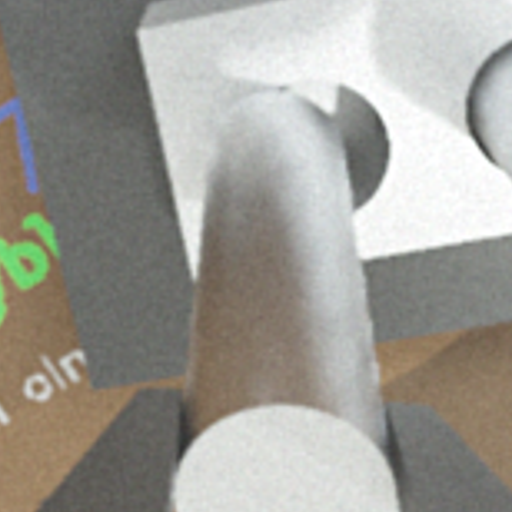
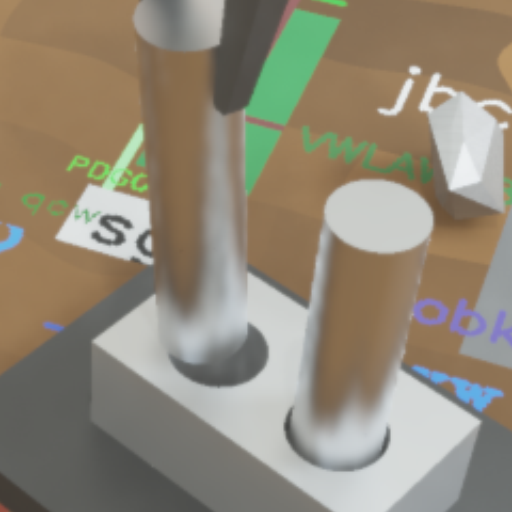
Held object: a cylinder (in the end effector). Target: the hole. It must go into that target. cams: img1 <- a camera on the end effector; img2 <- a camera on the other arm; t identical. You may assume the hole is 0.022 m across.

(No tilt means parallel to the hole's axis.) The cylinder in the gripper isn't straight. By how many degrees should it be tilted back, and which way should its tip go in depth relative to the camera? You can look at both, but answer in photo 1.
6°, tip away from the camera

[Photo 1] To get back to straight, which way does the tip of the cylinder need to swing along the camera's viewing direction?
Away from the camera

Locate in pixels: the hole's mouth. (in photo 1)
[314, 152]

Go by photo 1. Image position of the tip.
[274, 153]

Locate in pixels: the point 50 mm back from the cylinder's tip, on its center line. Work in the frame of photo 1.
[279, 316]

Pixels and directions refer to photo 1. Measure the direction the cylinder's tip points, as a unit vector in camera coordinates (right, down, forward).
[0.14, -0.36, 0.92]

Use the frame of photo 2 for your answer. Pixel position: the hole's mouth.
[218, 349]

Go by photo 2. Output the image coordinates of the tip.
[203, 329]

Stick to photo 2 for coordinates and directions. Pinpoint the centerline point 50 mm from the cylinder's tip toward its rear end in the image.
[195, 160]

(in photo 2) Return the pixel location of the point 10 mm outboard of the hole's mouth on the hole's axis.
[221, 317]

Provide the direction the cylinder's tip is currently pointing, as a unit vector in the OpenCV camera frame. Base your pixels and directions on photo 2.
[0.08, 0.62, 0.78]

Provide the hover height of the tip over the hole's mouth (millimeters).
1.2 mm

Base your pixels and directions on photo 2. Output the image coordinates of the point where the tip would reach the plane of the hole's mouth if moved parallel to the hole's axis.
[202, 333]

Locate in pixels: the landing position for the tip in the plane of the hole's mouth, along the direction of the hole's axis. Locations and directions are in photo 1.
[274, 151]
